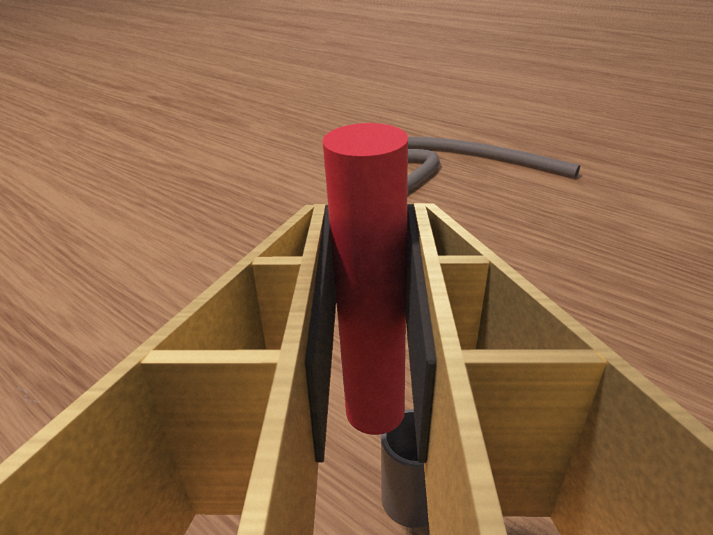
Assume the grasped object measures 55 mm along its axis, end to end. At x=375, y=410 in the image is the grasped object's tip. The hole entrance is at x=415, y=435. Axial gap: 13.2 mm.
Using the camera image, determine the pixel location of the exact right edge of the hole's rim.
x=444, y=436
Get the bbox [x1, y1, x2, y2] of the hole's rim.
[386, 412, 444, 461]
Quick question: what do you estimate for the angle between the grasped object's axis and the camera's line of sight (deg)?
39
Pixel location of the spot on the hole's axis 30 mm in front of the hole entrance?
x=421, y=330
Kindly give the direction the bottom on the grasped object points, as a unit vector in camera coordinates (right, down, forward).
[0.04, 0.81, 0.58]
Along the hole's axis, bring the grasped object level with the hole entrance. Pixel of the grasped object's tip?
x=375, y=452
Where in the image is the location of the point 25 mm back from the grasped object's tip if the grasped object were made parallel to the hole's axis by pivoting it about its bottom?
x=373, y=310
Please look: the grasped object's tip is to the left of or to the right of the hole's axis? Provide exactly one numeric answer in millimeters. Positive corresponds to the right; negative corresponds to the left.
-8.2
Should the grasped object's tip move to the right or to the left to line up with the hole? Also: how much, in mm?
8.2 mm right
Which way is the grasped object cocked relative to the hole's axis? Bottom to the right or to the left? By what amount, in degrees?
1° right
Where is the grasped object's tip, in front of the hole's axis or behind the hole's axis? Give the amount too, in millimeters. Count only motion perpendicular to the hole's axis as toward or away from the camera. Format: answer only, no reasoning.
4.5 mm in front
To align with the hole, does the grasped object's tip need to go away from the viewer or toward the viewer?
away
